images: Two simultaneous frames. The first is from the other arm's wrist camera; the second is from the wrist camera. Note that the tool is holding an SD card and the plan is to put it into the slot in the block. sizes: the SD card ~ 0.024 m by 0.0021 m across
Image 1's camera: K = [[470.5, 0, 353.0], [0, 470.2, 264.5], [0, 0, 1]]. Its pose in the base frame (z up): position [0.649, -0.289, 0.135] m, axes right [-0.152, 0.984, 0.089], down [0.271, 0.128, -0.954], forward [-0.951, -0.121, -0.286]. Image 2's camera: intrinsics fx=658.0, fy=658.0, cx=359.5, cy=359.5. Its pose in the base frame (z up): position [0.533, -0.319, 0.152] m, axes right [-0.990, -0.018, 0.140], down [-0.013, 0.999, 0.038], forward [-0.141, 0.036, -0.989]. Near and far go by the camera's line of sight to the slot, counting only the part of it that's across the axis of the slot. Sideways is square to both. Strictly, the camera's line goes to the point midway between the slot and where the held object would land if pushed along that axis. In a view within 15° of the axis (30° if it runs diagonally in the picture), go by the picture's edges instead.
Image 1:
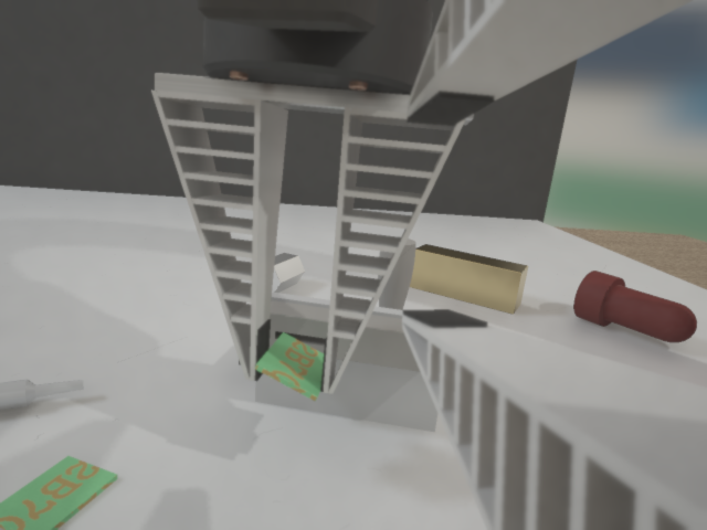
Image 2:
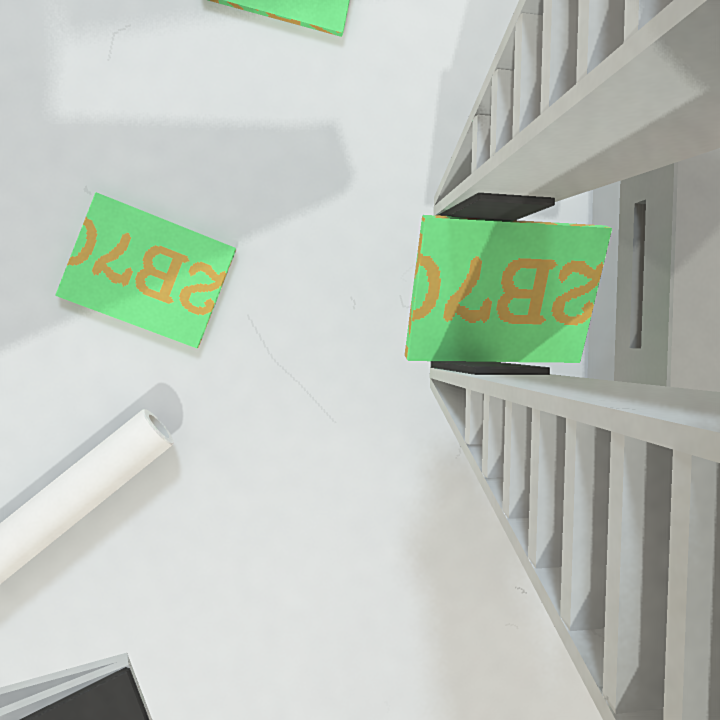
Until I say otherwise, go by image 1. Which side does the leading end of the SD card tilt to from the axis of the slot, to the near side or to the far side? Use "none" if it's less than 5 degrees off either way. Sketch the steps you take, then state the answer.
Leading end at [308, 347]
30 mm back along its center line: [287, 380]
If it were straight, that would be at [287, 385]
The difference has a component of 4.4 px to the near side
At about 2.46 px/mm, that's 4.4 / 2.46 = 1.8 mm
Its tail end leans asin(1.8 / 30) = 3° that way, so its leading end points to the far side
=> none
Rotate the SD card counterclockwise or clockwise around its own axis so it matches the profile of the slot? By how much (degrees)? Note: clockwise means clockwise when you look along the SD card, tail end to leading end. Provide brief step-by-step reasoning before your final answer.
Across its leading end, its midline runs from [282, 334] to [333, 361]
Matched to the slot, that would run from [279, 343] to [336, 352]
So it's rolled about 21° clockwise
=> counterclockwise, 21 degrees
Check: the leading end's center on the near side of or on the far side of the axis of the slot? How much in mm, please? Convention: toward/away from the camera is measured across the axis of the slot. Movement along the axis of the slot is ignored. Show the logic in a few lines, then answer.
Image 1: leading end at [308, 347], slot at [303, 339]
Image 2: leading end at [593, 296], slot at [637, 275]
Let g be the gap along the axis, d the offset away from image 1's camera, and s the offset to the right in image 1
s ≈ 3.4 mm
In image 1 it looks 2.2 mm out along the axis: 0.48 g + 0.88 d - 0.01 s = 2.2
In image 2 it looks 6.7 mm out along the axis: 0.86 g + 0.49 d + 0.15 s = 6.7
Solving: g = 8.3 mm, d = -2.0 mm
=> near side, 2.0 mm
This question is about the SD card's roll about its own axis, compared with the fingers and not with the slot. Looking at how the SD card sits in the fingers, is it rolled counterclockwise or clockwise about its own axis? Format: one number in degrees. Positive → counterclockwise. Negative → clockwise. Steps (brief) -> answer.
Across its leading end, its midline runs from [282, 334] to [333, 361]
Square in the fingers, that would run from [279, 343] to [336, 352]
So it's rolled about 21° clockwise
=> -21
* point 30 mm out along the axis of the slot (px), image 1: [283, 373]
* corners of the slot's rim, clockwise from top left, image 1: [275, 331], [333, 339], [332, 347], [275, 338]
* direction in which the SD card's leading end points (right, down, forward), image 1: [0.15, -0.21, 0.97]
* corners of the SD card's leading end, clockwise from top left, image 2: [606, 225], [613, 228], [580, 362], [575, 358]
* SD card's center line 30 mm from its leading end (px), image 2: [426, 290]
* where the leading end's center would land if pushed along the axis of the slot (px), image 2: [638, 297]
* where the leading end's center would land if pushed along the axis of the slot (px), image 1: [312, 339]
